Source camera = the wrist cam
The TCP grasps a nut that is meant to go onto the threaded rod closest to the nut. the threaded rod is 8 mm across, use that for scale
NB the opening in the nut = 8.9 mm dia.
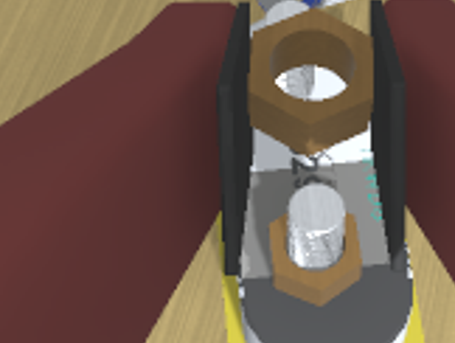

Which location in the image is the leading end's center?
[309, 99]

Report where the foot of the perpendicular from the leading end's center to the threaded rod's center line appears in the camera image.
[324, 59]

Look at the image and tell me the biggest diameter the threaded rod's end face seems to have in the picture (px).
56 px

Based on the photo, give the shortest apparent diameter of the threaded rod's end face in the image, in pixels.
50 px

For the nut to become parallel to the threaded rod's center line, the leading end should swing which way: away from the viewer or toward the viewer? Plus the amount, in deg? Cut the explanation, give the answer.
away, 2.8°

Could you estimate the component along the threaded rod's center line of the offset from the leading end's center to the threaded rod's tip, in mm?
38.2 mm

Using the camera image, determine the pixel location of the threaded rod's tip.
[316, 207]

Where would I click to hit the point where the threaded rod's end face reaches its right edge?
[344, 209]

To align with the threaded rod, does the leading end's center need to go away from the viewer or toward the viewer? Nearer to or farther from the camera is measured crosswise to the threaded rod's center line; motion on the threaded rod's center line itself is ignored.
away

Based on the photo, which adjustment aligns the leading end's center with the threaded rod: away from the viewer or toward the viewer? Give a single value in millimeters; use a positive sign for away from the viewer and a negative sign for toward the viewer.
5.2

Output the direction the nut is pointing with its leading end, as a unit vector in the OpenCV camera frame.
[-0.04, 0.54, 0.84]

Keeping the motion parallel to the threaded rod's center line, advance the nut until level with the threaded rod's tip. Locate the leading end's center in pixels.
[305, 242]

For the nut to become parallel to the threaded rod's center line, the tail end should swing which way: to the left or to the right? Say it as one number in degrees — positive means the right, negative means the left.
-1.3

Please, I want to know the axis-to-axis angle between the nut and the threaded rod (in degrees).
3.1°

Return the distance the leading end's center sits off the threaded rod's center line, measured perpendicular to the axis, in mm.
5.4 mm
